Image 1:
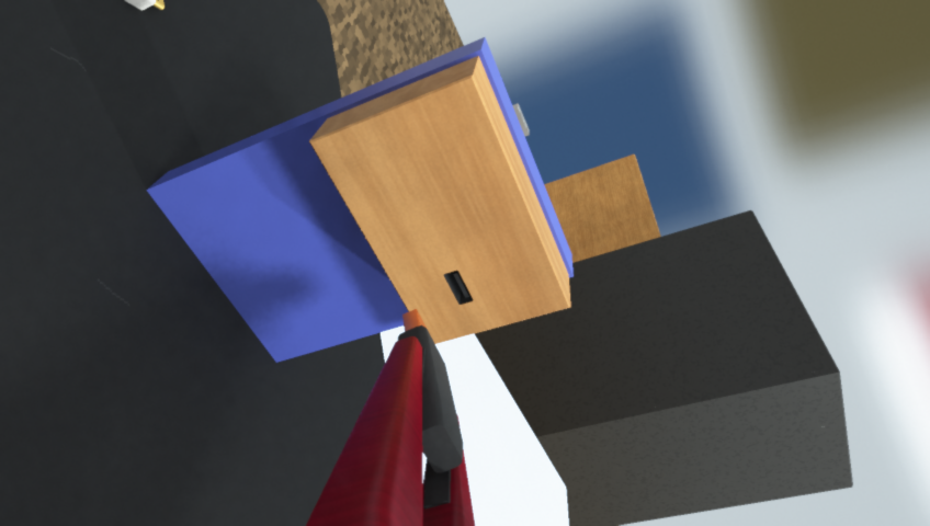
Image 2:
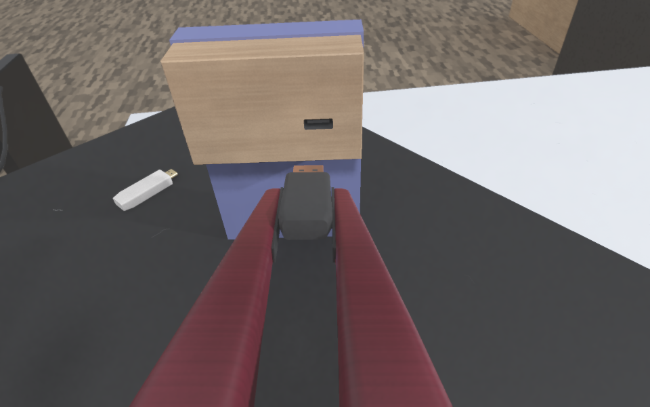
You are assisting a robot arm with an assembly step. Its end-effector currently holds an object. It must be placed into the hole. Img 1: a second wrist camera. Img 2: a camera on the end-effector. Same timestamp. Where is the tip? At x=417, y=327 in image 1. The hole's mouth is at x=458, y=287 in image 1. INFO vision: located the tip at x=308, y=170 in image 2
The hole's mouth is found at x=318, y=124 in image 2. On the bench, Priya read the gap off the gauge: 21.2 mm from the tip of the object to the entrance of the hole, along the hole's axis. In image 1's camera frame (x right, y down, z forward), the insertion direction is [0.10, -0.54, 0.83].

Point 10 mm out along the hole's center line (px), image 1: x=455, y=307
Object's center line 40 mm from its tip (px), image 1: x=434, y=422
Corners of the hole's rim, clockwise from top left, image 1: x=442, y=274, x=457, y=269, x=473, y=301, x=459, y=305
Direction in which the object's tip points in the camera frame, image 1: [-0.16, -0.46, 0.87]
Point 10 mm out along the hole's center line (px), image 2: x=318, y=136
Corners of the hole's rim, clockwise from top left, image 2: x=303, y=119, x=332, y=118, x=333, y=128, x=304, y=129
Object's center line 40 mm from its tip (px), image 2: x=305, y=216
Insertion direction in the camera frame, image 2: [0.00, -0.67, 0.74]
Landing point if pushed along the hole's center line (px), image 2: x=309, y=141
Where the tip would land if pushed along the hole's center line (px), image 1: x=428, y=284
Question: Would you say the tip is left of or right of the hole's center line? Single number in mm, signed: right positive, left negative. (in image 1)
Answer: -9
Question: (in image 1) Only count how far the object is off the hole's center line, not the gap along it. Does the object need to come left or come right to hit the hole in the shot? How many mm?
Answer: Right, 9 mm
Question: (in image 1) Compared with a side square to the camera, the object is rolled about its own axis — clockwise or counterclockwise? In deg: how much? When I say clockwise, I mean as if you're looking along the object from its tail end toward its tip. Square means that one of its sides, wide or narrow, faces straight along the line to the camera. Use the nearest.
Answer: Counterclockwise, 15°
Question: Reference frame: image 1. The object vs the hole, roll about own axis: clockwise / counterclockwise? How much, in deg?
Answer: Clockwise, 2°
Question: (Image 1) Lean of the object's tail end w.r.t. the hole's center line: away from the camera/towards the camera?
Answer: Towards
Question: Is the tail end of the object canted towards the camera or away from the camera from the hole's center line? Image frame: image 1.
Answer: Towards
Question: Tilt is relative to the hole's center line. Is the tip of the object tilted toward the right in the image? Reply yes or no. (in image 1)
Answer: no
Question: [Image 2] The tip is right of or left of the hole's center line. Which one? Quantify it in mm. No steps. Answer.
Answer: Left, 4 mm
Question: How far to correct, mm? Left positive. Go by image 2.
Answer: -4 mm
